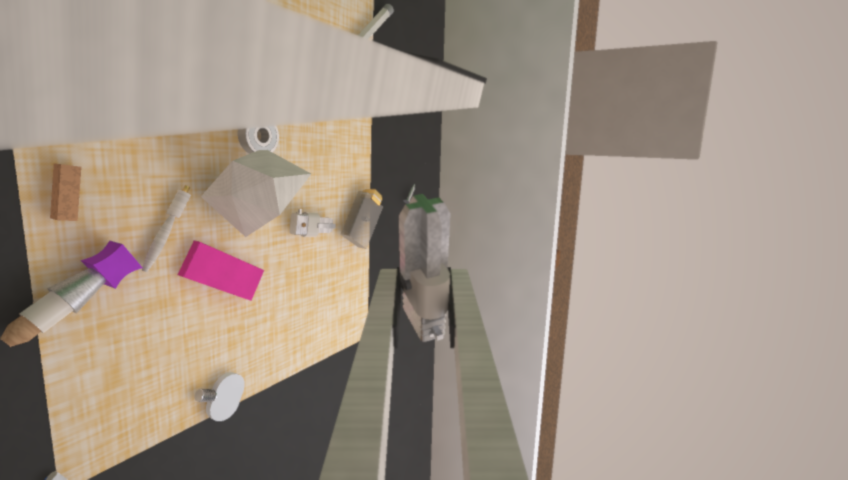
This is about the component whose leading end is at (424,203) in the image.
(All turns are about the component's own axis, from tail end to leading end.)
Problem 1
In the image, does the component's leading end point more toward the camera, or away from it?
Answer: toward

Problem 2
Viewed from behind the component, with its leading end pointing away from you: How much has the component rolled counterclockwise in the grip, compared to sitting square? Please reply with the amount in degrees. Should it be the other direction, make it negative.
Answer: -23

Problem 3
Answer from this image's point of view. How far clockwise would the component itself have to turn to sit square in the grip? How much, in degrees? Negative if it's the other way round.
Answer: +23

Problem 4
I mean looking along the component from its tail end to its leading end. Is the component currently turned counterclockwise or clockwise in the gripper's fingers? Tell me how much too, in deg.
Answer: clockwise, 23°
